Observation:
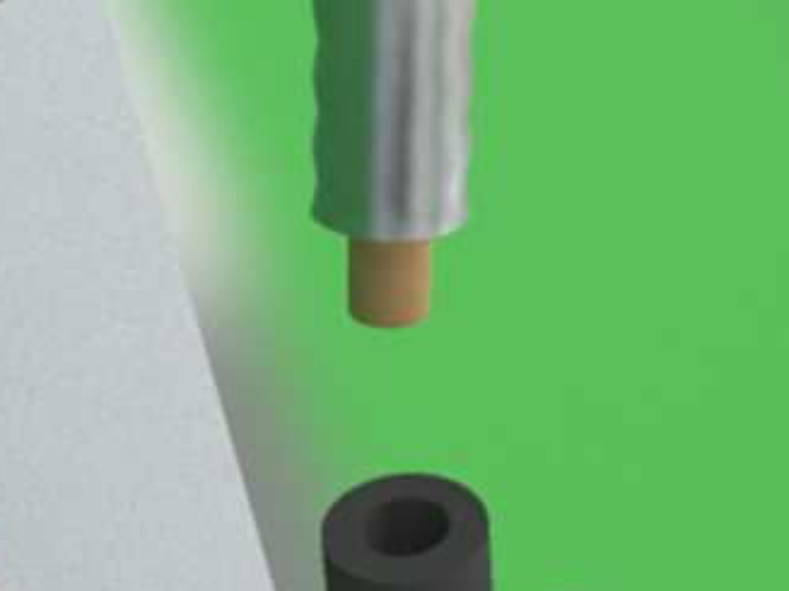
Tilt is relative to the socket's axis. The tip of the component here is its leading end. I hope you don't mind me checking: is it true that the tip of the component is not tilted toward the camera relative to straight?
No

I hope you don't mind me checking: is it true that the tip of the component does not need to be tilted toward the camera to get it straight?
Yes

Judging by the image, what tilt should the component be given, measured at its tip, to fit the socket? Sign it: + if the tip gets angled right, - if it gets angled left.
5°

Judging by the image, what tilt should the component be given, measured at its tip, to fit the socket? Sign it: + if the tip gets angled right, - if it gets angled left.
5°

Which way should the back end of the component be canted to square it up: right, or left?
It should be canted left.
